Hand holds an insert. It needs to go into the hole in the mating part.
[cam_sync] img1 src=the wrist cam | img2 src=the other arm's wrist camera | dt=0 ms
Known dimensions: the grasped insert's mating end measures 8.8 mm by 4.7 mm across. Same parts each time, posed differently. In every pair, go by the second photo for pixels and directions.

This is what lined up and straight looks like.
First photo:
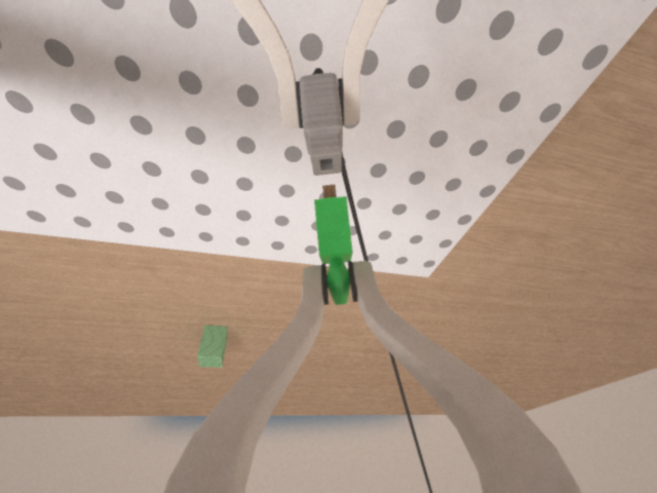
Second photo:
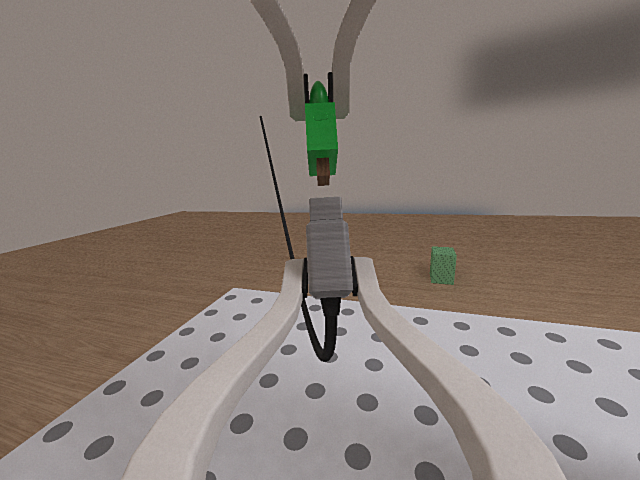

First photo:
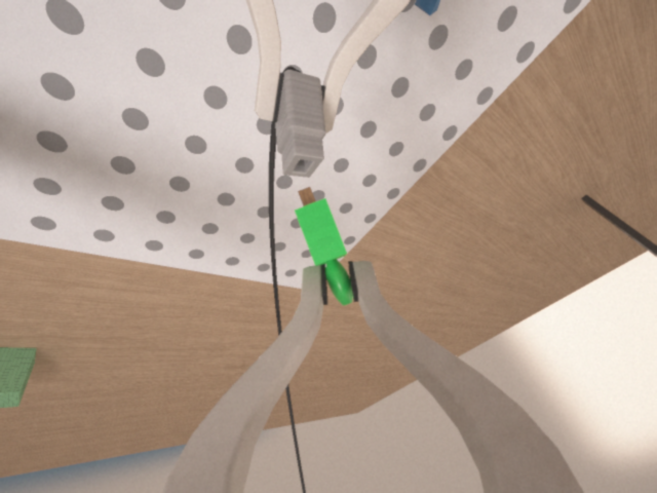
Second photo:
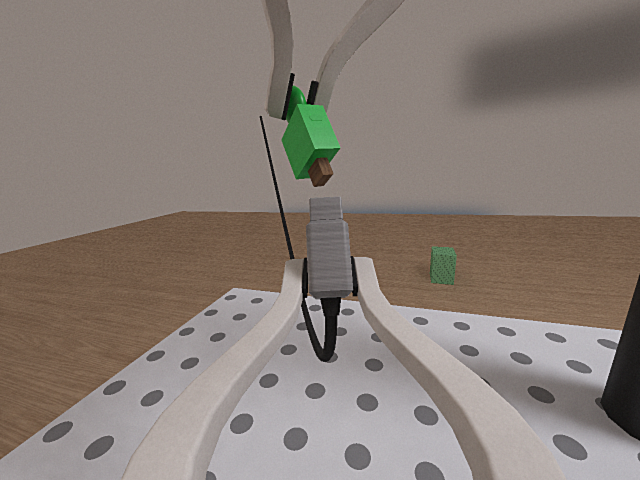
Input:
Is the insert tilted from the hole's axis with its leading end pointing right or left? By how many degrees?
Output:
16.8° right

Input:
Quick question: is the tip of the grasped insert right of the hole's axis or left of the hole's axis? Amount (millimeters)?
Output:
0.0 mm

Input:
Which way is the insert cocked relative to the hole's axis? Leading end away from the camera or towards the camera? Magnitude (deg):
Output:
1.0° away
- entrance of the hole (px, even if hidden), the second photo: (325, 204)

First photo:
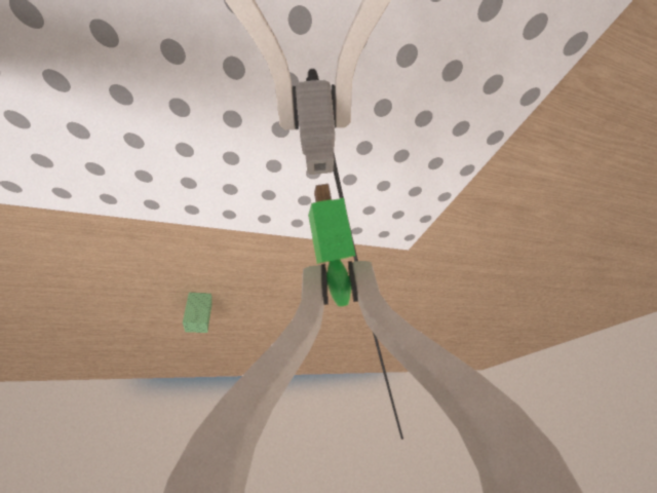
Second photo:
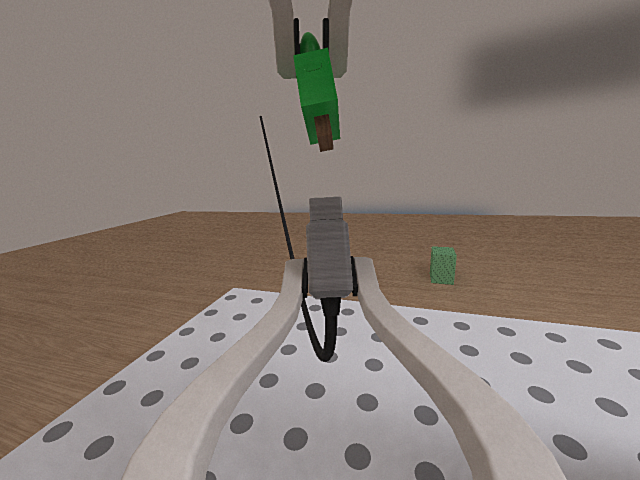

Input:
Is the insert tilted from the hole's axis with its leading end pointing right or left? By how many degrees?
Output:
5.3° right

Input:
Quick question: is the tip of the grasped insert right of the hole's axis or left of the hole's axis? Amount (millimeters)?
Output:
1.6 mm right

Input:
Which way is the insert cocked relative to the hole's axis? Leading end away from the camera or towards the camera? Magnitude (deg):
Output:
0.9° towards
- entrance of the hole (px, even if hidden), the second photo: (325, 204)

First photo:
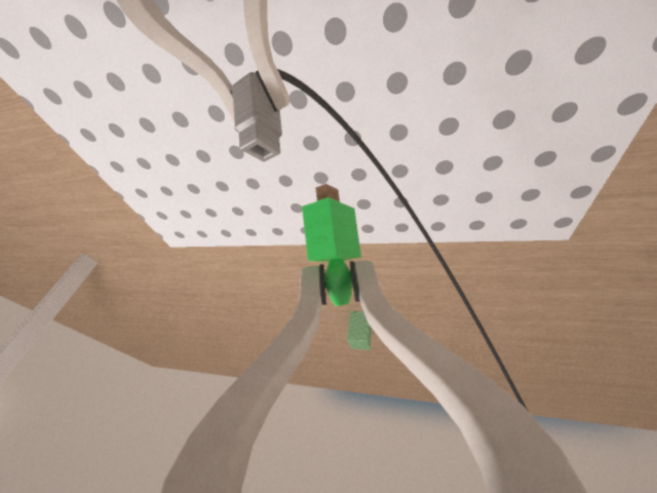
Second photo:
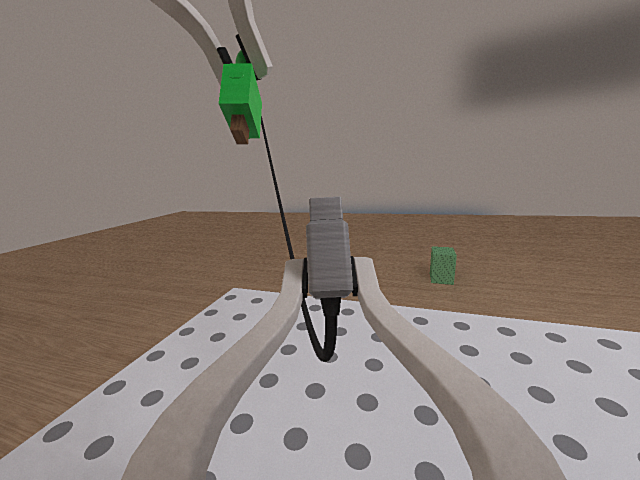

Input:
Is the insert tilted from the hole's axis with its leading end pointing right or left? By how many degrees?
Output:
2.9° left

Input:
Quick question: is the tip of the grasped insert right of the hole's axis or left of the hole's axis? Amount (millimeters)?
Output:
31.9 mm left

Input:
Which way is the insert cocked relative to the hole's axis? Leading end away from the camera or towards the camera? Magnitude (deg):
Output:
3.8° towards
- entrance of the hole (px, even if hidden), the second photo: (325, 204)

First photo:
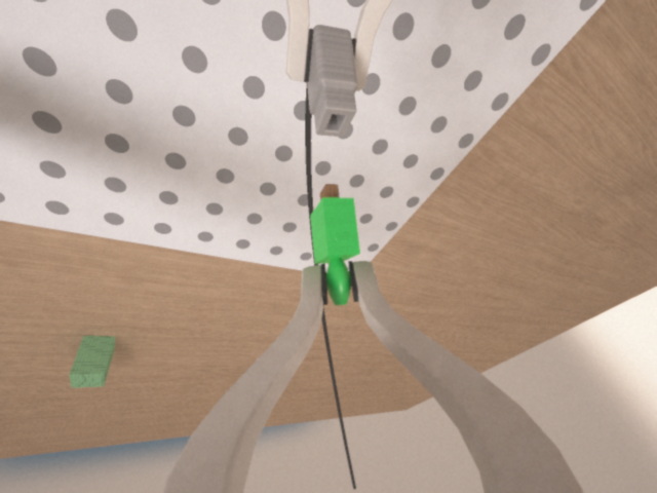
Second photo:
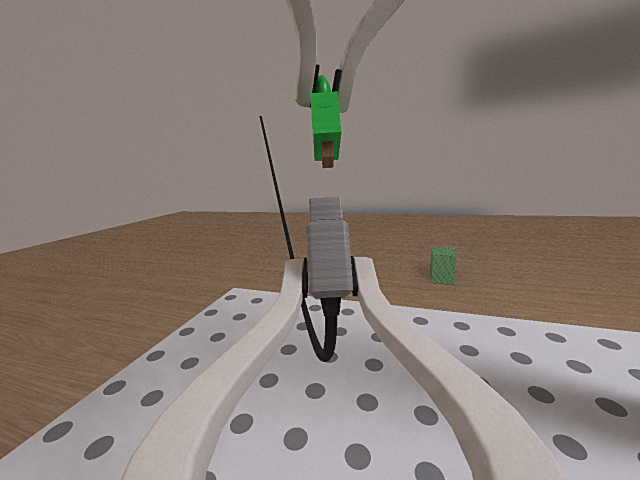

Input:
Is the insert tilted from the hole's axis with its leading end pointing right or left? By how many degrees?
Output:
1.0° right

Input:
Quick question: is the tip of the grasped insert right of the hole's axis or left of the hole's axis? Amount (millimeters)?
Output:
2.3 mm right

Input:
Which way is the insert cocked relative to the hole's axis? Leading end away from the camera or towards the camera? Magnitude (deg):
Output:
2.0° towards
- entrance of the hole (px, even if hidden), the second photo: (325, 204)

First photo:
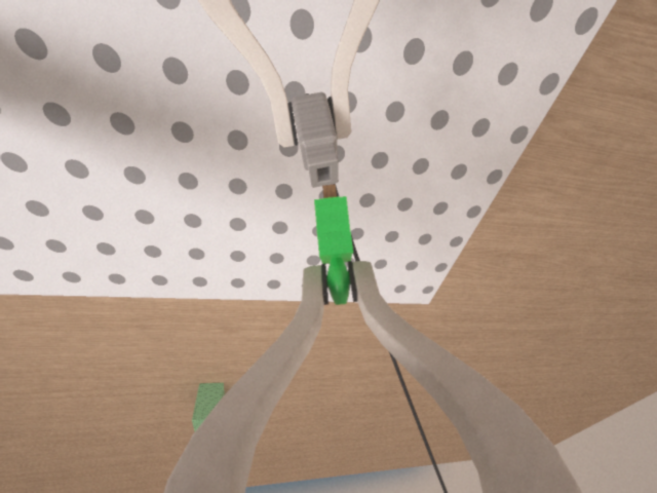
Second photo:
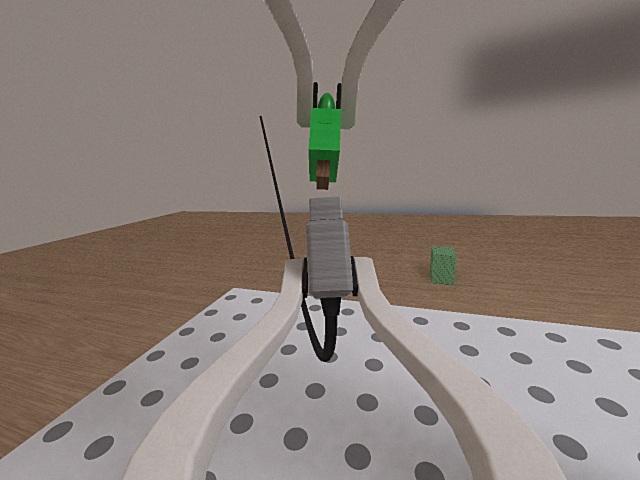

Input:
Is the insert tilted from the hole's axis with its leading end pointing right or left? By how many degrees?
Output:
5.4° left

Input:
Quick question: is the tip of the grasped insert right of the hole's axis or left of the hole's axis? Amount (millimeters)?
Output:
0.4 mm left

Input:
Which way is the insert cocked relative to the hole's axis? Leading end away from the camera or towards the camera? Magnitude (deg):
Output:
8.5° towards
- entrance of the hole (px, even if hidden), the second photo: (325, 204)
